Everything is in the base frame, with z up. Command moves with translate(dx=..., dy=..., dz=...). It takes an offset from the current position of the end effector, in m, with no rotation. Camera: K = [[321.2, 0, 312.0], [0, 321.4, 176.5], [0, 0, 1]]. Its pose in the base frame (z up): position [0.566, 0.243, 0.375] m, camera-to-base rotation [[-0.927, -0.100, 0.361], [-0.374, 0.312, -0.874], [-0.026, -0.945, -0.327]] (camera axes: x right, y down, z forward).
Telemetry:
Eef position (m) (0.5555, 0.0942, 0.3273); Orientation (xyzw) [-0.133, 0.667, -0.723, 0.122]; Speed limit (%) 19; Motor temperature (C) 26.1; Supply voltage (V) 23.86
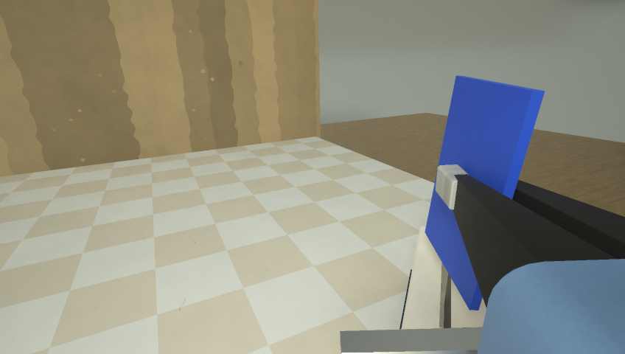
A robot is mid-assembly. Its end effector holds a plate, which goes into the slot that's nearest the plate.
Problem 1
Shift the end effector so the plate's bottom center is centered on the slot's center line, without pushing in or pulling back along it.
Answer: translate(dx=-0.0006, dy=0.0011, dz=0.0000)
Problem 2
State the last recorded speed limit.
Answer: 19%
